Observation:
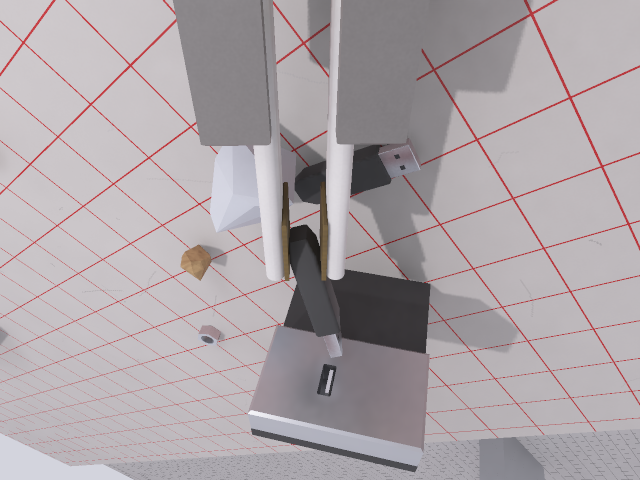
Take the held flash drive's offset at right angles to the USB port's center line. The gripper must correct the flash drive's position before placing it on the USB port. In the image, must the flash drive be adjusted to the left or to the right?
To the left
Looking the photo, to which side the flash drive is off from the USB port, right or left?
Right
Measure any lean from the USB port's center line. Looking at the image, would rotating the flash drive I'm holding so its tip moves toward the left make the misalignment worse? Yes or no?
No
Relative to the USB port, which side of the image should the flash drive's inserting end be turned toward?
Left
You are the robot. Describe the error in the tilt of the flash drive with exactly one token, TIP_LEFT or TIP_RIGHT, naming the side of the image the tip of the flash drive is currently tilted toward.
TIP_RIGHT
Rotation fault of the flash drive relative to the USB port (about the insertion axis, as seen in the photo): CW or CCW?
CCW
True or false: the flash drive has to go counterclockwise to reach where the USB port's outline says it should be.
False.
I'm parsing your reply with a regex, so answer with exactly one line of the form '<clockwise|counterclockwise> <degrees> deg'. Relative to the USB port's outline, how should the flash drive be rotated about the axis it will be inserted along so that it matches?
clockwise 14 deg
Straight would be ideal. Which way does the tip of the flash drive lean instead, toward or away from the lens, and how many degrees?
Toward the lens, 14°
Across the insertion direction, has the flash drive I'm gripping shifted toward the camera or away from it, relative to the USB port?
It has shifted away from the camera.
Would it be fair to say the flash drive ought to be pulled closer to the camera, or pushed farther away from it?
pulled
